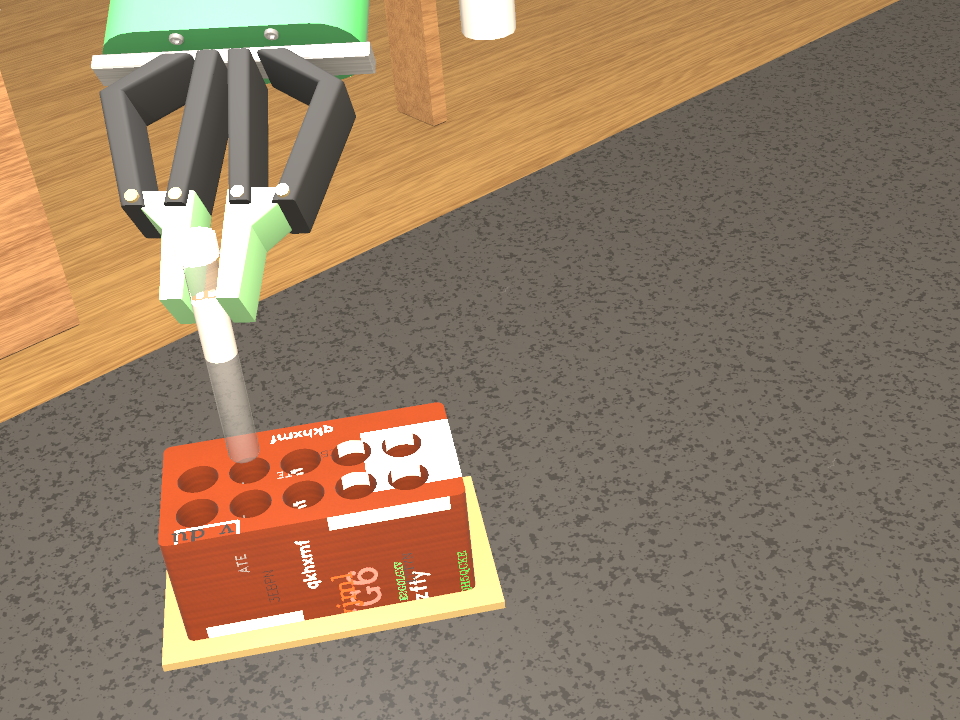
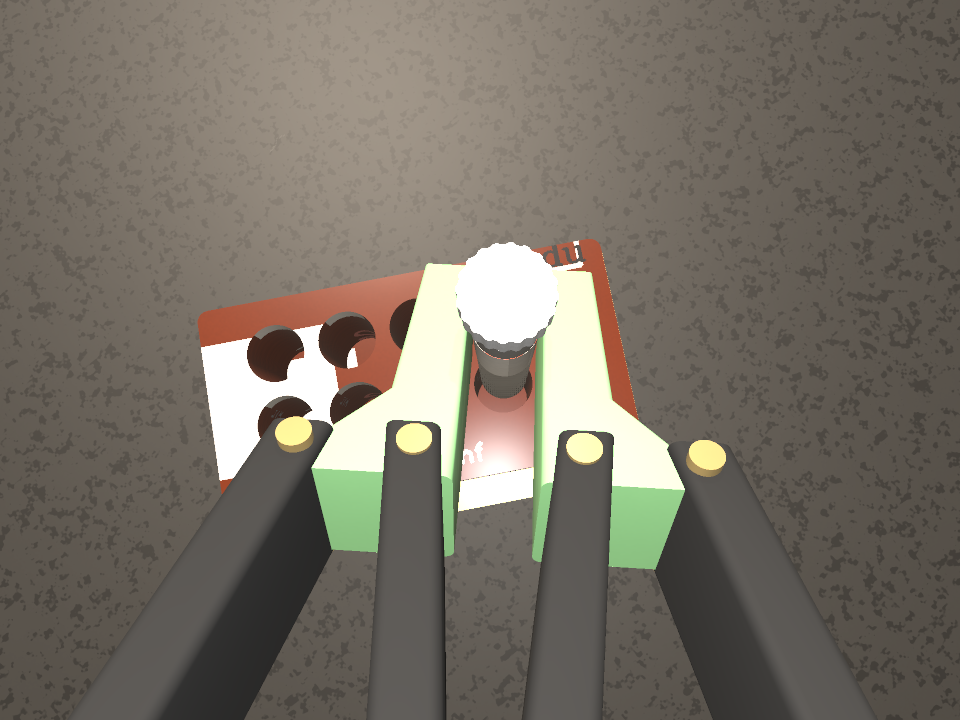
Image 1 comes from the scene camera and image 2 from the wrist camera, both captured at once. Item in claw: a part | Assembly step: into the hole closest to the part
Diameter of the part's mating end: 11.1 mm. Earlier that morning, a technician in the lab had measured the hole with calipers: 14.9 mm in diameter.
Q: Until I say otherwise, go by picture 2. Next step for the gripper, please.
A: It's lined up and straight, so push it straight in.
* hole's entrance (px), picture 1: (249, 470)
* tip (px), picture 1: (244, 454)
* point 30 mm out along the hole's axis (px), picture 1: (233, 404)
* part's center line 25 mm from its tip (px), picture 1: (231, 398)
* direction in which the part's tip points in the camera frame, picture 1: [0.07, 0.82, 0.57]
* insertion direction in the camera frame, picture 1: [0.07, 0.82, 0.57]
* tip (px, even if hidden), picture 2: (503, 376)
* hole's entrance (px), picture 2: (503, 383)
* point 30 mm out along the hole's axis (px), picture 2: (504, 367)
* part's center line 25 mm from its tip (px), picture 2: (504, 361)
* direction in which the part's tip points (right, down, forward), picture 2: [0.02, 0.14, 0.99]
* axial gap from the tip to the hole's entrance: 0.0082 m
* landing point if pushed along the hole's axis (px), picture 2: (503, 380)
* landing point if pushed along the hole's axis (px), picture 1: (249, 471)
